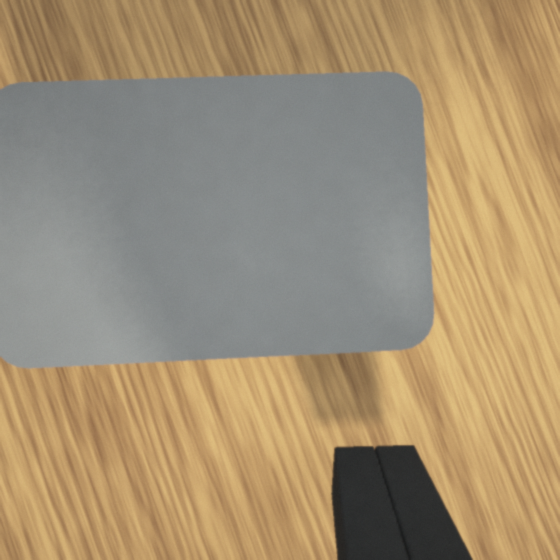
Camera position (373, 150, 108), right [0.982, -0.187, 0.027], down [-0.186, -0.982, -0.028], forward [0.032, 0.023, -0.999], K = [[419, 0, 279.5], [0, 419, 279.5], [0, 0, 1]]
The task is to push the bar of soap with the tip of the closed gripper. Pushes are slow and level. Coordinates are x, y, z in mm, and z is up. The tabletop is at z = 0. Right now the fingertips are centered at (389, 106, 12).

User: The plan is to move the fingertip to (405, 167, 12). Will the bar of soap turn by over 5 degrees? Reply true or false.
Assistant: true

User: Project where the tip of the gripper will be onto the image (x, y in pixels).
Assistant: (390, 197)

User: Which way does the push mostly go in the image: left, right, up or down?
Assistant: up

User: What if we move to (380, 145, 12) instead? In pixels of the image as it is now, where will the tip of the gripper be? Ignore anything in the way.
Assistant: (303, 310)
